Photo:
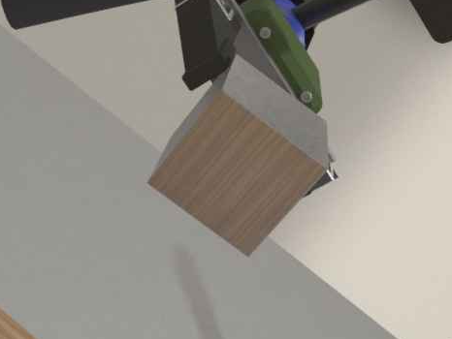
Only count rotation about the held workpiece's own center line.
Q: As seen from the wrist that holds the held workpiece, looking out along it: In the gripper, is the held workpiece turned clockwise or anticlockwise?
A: clockwise
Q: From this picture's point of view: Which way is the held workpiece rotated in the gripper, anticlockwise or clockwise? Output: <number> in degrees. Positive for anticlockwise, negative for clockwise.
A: +20
